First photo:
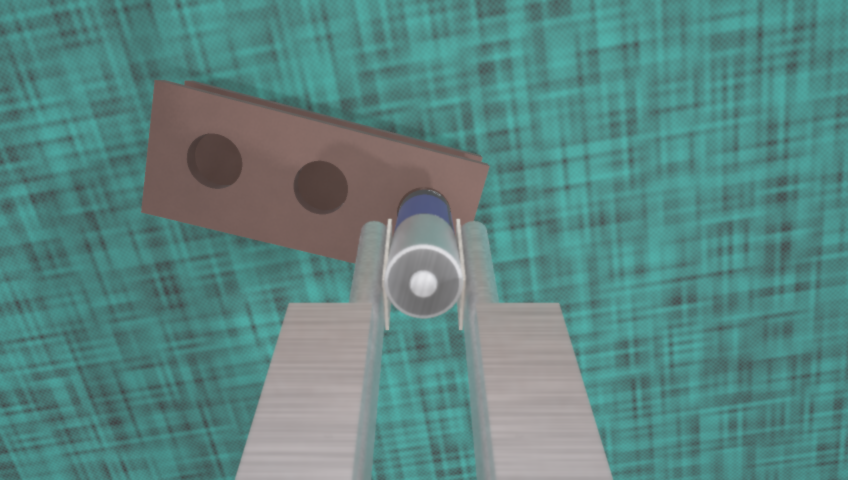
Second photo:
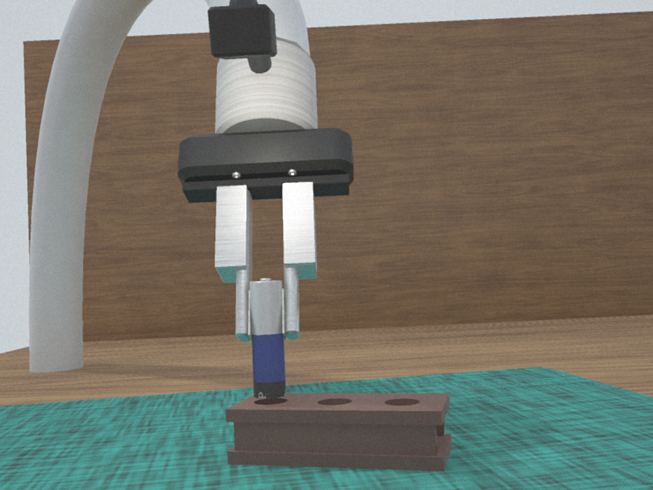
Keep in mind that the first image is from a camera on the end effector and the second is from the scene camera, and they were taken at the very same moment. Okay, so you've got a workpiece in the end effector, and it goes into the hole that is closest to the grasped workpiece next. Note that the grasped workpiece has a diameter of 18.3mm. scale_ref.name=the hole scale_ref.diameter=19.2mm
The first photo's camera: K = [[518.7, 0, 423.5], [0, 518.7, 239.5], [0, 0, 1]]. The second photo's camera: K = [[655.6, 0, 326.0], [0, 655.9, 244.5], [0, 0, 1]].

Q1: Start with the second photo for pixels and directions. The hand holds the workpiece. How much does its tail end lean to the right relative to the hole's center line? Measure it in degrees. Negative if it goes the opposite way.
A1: +0.4
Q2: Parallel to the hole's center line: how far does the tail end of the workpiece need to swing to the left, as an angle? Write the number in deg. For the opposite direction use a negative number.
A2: +0.4
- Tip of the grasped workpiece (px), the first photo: (424, 215)
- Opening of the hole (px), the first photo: (423, 213)
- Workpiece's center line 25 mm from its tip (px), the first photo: (424, 234)
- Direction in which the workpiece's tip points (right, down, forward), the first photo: [0.01, -0.29, 0.96]
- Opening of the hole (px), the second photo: (270, 401)
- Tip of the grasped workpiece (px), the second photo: (269, 395)
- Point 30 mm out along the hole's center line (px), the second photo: (268, 348)
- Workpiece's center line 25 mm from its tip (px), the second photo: (268, 351)
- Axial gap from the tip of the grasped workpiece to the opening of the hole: 3.1 mm
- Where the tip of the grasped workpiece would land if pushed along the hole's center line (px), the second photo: (270, 401)
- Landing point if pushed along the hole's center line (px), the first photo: (424, 213)
